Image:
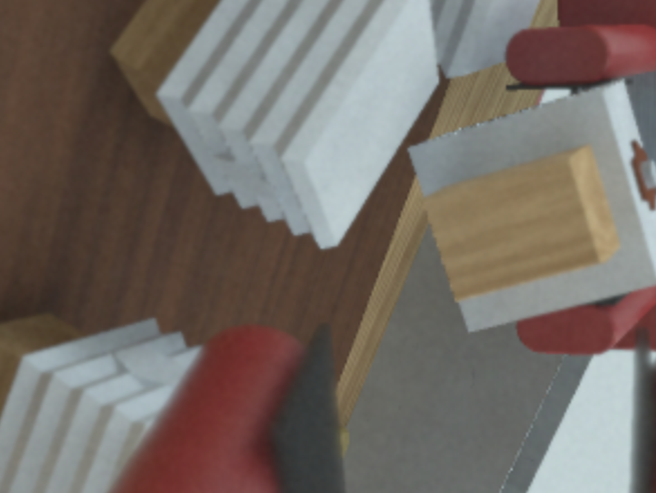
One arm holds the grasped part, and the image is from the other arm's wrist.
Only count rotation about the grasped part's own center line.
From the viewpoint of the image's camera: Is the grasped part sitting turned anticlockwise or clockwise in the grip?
anticlockwise

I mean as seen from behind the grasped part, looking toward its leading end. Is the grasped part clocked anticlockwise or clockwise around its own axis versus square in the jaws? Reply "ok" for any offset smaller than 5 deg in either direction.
clockwise
